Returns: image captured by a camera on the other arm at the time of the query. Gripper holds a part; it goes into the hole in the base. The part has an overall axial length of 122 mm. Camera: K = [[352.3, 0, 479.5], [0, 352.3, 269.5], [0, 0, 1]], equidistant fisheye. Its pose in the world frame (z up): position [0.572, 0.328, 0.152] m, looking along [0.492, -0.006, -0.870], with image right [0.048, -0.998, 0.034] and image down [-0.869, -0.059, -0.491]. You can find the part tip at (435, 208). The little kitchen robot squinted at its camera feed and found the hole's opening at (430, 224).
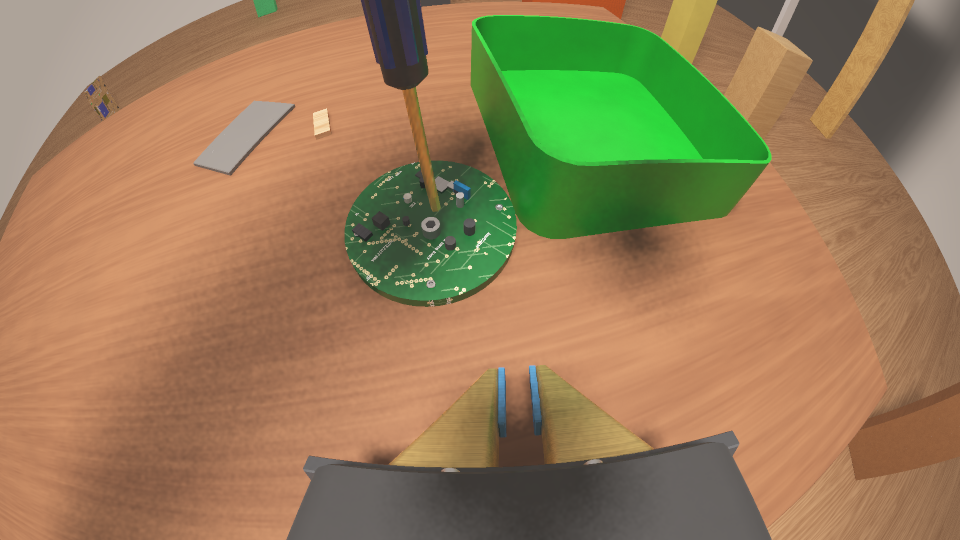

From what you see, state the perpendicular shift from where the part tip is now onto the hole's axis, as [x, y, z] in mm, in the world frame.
[0.2, 3.6, 0.0]
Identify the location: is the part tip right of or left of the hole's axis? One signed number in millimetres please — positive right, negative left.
3.4
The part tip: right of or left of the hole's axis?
right
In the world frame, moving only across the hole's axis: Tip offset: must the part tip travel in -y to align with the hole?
no
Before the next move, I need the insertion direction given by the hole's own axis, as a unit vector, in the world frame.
[0.00, 0.00, -1.00]
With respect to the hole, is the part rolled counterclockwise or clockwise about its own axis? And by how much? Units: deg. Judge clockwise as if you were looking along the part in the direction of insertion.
Can't tell exactly from this view: probably between 19° clockwise and 13° counterclockwise. A closer look or another angle would help.
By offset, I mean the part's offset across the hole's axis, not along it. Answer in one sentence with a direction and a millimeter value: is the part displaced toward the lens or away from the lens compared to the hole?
It is displaced 1.0 mm toward the lens.
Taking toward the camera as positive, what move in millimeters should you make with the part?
-1.0 mm
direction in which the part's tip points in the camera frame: [0.05, 0.49, 0.87]
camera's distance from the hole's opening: 17.3 cm
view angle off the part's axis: 40°
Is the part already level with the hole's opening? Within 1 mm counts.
no
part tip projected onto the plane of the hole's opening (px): (437, 224)
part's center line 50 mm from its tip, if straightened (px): (427, 120)
